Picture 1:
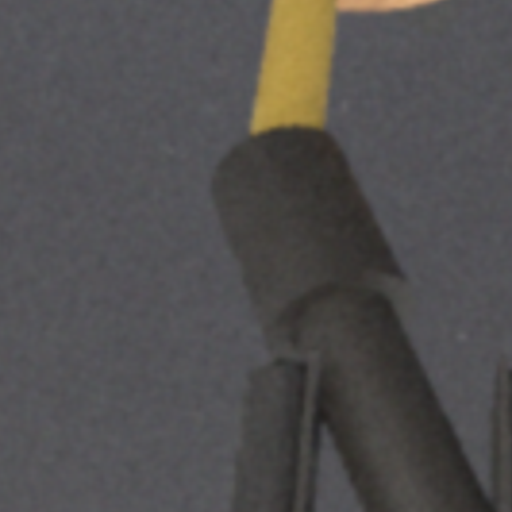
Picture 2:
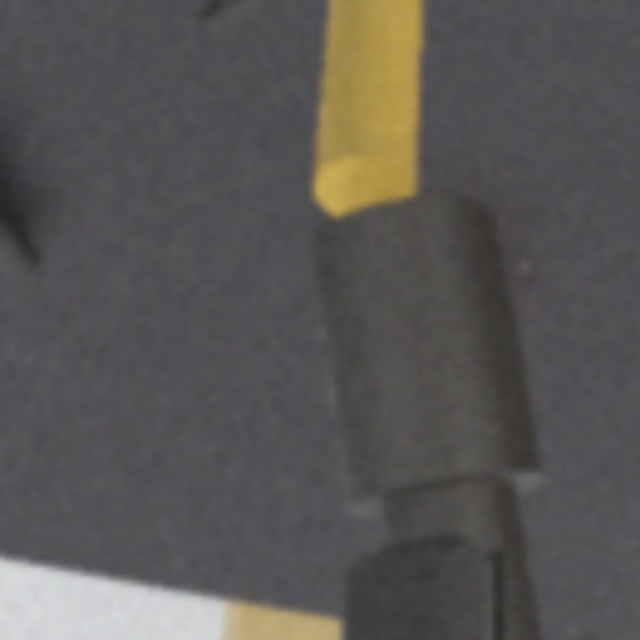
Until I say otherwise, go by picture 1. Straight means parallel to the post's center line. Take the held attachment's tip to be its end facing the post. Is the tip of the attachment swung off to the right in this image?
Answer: No.

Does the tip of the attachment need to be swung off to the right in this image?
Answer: Yes.

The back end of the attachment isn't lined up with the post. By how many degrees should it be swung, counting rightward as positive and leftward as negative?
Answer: -22°

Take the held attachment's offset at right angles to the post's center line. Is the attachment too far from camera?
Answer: No

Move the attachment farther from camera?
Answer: Yes

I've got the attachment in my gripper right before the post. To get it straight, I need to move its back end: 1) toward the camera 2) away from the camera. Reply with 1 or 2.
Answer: 2

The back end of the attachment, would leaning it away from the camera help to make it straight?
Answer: Yes

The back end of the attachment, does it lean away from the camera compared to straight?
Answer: No
